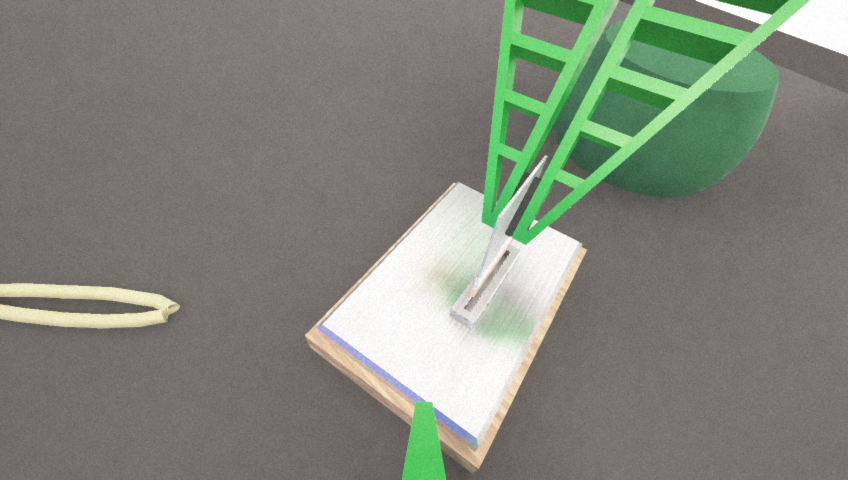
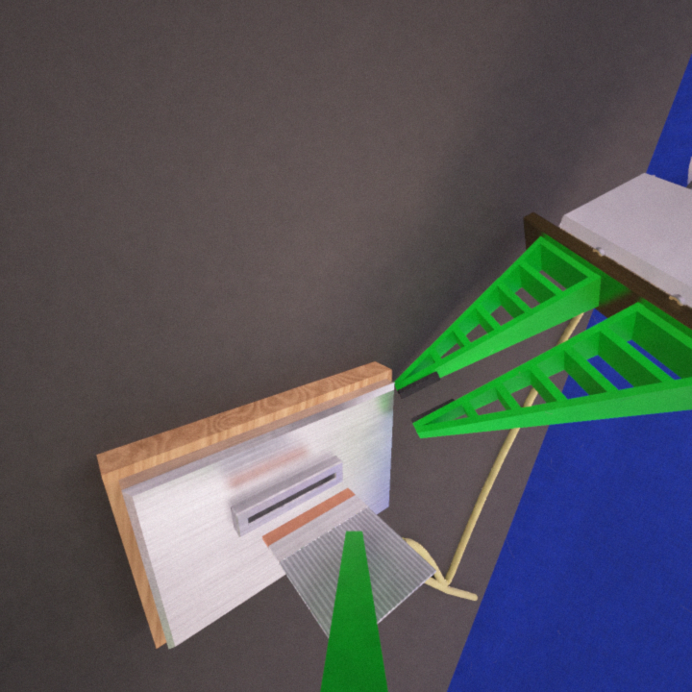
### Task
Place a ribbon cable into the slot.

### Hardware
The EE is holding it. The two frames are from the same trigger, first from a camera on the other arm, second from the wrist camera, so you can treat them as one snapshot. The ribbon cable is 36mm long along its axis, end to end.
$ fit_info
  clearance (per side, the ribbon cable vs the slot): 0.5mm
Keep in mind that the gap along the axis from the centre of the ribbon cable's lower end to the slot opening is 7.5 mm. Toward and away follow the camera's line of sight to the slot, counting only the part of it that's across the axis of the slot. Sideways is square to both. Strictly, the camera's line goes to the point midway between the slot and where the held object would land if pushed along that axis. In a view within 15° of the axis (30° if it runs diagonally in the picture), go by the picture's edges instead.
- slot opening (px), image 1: (488, 277)
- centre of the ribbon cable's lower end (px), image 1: (493, 265)
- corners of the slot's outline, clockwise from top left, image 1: (505, 248), (510, 251), (469, 311), (464, 307)
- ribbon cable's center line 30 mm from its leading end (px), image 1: (518, 201)
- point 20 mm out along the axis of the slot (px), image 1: (502, 241)
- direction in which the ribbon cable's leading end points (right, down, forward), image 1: [-0.07, 0.63, 0.77]
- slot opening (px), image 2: (295, 496)
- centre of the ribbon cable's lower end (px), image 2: (308, 511)
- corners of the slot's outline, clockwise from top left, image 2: (248, 518), (335, 473), (335, 478), (249, 524)
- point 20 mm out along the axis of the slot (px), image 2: (332, 539)
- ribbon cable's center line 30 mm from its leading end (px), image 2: (374, 588)
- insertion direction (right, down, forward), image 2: [-0.62, -0.29, 0.73]
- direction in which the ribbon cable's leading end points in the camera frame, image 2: [-0.62, -0.29, 0.73]
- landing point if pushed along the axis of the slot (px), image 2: (295, 496)
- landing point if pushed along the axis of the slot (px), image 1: (488, 277)

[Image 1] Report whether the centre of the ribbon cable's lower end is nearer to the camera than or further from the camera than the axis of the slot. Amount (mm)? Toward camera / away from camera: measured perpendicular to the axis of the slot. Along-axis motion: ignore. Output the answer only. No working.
0.0 mm
